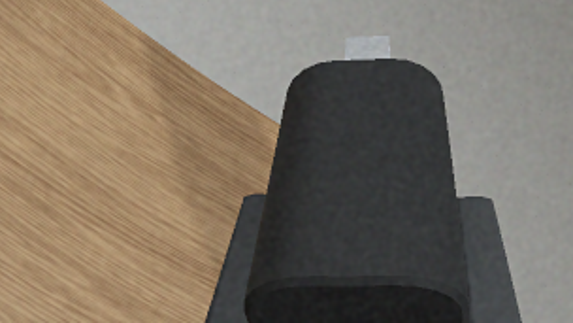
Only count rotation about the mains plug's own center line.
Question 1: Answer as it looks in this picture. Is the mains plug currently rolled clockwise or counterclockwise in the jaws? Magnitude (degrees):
Counterclockwise, 3 degrees
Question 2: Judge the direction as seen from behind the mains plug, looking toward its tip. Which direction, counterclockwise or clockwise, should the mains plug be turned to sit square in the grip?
Clockwise
